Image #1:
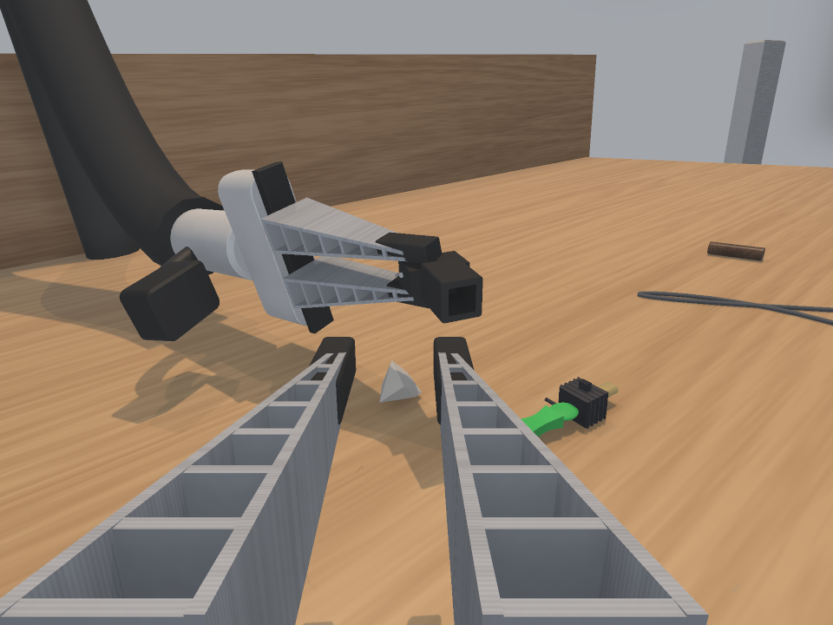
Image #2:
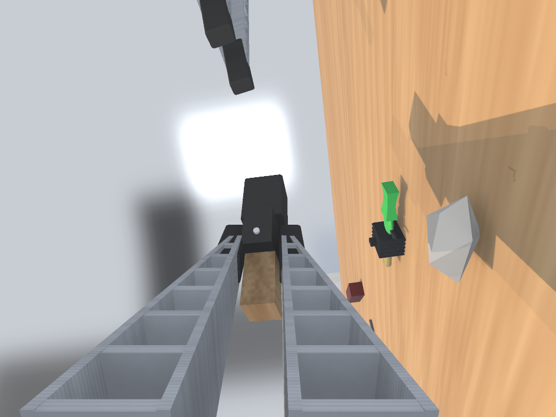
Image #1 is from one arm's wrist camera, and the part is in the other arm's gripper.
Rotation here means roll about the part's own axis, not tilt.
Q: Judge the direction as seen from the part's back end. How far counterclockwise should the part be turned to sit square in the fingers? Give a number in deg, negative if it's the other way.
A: -10
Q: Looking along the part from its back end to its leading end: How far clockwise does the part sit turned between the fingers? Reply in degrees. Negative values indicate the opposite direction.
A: -10
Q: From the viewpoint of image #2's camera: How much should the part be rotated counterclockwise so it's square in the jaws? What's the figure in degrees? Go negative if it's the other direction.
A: -10
